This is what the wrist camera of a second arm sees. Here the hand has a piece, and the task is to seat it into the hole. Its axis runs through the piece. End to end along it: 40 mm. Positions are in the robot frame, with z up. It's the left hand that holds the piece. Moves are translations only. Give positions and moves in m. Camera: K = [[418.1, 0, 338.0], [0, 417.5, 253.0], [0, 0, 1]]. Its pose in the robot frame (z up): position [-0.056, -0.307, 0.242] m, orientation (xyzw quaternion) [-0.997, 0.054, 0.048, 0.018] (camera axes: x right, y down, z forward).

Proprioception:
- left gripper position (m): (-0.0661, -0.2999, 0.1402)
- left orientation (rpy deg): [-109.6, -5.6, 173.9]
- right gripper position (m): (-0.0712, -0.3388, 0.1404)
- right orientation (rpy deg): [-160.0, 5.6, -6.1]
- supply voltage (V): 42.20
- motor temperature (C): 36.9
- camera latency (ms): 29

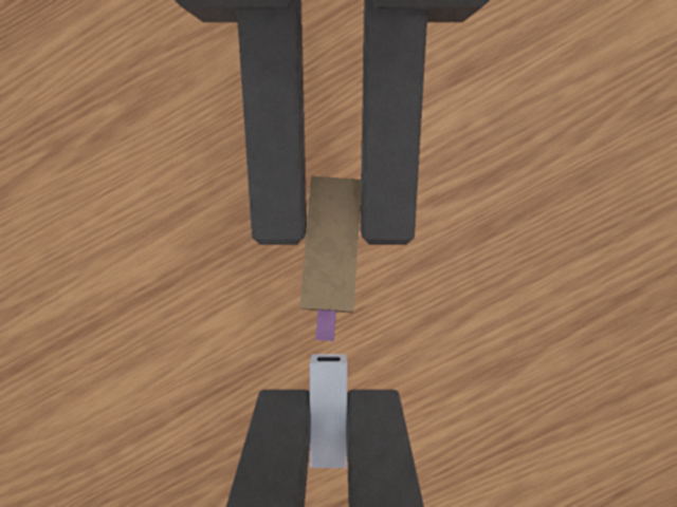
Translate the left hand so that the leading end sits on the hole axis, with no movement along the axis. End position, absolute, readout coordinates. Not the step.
(-0.0648, -0.3004, 0.1439)
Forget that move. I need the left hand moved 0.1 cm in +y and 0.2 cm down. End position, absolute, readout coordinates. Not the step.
(-0.0661, -0.2989, 0.1382)
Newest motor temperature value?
36.9 C
